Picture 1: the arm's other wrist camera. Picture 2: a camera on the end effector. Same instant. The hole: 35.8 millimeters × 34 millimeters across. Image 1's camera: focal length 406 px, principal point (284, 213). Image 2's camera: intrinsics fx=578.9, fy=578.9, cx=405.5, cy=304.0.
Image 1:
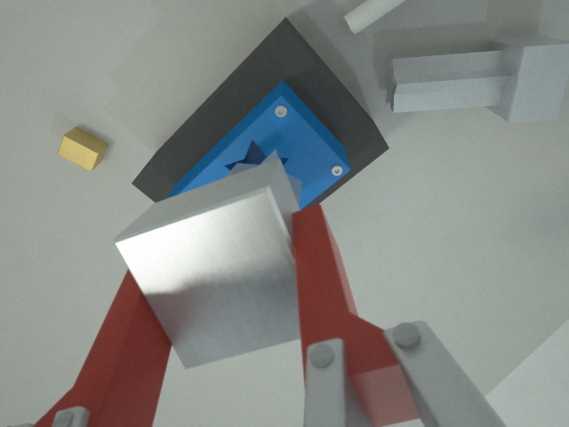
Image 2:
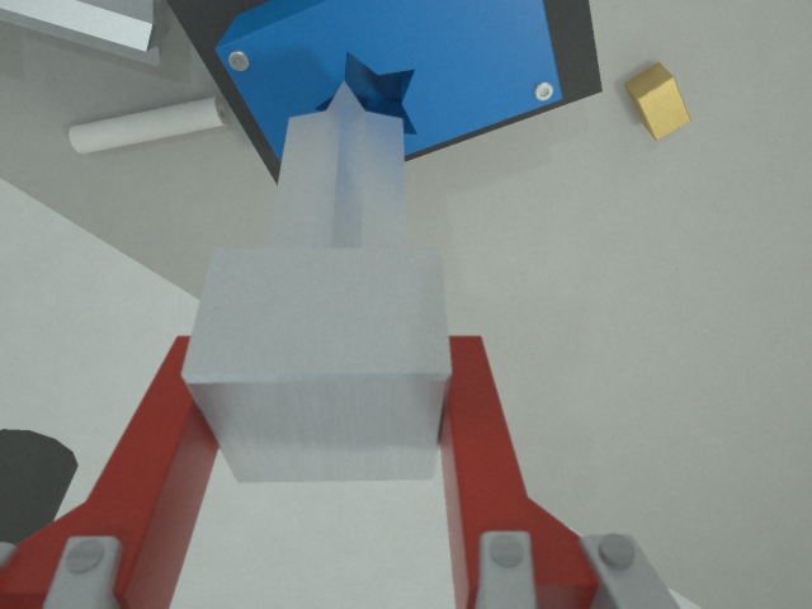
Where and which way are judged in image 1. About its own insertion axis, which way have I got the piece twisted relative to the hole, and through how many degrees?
Clockwise, through 22 degrees.

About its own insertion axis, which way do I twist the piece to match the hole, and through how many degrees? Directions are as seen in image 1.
Counterclockwise, through 22 degrees.

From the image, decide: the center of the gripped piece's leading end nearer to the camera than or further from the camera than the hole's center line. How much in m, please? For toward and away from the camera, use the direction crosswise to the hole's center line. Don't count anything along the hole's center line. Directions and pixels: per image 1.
0.004 m nearer

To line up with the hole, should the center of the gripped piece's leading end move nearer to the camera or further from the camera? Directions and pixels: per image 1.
Further

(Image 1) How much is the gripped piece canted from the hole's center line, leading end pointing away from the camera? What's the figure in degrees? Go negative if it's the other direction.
8

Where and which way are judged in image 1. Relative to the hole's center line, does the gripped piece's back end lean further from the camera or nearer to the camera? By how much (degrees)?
8° nearer

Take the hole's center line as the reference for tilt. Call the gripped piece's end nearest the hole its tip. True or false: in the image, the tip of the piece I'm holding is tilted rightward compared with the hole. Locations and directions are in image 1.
True

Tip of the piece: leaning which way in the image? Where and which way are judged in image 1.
Right
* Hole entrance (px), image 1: (257, 171)
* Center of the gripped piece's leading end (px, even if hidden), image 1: (267, 181)
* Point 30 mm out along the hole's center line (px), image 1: (253, 197)
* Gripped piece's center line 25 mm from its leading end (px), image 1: (260, 197)
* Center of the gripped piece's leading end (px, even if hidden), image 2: (347, 131)
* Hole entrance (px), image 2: (370, 105)
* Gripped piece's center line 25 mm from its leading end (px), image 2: (344, 184)
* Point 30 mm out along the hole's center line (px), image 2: (368, 147)
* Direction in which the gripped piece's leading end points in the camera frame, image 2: [-0.03, -0.78, 0.62]
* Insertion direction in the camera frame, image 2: [-0.03, -0.66, 0.75]
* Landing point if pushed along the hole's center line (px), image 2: (350, 106)
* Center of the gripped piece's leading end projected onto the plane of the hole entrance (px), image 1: (269, 167)

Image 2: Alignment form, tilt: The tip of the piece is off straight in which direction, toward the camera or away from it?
The tip is off straight by 10° toward the camera.

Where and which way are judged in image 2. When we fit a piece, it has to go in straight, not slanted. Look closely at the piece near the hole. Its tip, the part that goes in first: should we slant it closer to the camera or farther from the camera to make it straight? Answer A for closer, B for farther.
B
